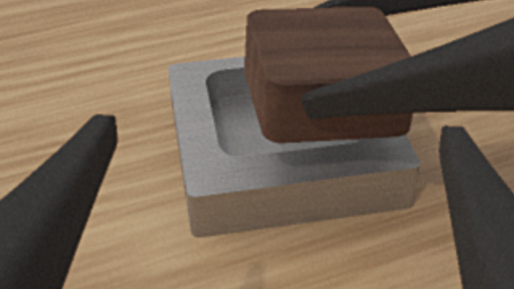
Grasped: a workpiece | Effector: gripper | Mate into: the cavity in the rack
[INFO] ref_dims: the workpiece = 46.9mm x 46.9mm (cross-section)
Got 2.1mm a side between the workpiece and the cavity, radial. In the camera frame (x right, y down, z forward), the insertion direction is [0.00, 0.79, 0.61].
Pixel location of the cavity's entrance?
(283, 104)

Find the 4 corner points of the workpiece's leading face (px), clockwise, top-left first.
(244, 67), (370, 62), (411, 136), (267, 144)

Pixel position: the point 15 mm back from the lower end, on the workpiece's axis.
(327, 60)

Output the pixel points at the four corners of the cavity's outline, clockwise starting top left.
(203, 71), (335, 57), (373, 140), (221, 159)

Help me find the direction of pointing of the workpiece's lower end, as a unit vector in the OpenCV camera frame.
[-0.07, 0.83, 0.56]

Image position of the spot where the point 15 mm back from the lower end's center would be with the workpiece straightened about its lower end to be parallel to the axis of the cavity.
(324, 61)

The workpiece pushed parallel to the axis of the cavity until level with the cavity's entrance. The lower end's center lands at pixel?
(321, 135)

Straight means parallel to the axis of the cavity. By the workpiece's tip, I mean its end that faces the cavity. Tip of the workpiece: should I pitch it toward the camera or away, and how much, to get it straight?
Away, 4.1°

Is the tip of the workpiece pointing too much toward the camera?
Yes

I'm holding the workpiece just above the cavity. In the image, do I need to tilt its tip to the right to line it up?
Yes

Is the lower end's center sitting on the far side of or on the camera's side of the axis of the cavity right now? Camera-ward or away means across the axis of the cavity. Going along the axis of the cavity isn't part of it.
Camera's side

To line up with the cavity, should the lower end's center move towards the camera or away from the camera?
Away

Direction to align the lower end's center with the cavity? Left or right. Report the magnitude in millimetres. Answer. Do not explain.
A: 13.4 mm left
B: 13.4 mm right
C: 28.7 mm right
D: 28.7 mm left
A

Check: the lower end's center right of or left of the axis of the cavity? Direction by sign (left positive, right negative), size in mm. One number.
-13.4

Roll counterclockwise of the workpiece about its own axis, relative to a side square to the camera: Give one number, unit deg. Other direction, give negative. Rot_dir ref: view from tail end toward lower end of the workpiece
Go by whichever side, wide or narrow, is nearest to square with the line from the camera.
16.9

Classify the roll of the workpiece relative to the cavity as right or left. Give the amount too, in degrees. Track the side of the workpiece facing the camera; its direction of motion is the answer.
0.5° left

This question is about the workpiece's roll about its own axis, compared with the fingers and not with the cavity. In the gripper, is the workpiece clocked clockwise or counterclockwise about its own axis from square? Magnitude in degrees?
15.3° counterclockwise

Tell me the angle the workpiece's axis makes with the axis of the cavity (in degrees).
5.5
